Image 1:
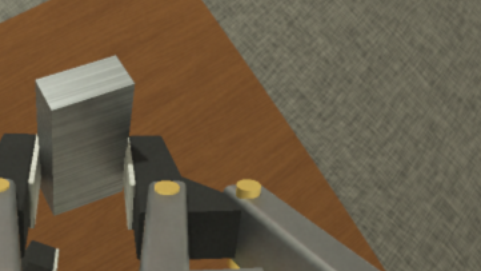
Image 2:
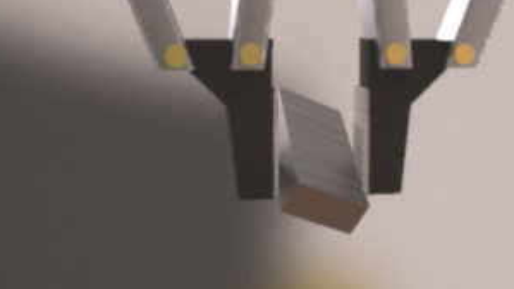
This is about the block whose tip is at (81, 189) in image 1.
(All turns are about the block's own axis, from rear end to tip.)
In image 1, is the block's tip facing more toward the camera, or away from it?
away
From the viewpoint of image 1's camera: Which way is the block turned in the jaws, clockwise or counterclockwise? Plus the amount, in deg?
25° counterclockwise
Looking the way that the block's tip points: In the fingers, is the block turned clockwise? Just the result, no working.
no
